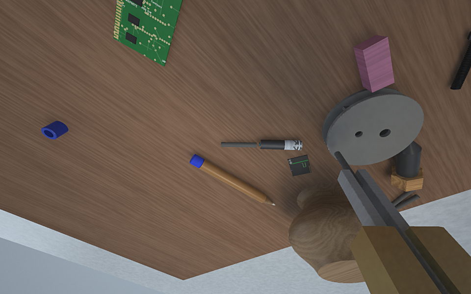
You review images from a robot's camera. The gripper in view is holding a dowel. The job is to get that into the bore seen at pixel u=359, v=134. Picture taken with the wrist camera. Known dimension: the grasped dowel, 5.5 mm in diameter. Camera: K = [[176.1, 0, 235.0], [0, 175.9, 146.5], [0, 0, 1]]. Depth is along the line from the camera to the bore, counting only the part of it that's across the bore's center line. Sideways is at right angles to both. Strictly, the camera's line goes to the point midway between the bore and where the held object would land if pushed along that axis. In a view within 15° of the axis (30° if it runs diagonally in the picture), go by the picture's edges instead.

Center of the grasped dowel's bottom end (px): (337, 153)
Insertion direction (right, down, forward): [0.09, -0.60, 0.80]
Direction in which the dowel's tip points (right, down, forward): [0.05, -0.59, 0.80]
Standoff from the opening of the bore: 0.0094 m
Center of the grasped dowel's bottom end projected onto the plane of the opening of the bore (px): (333, 147)
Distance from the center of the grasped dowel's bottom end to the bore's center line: 0.0239 m
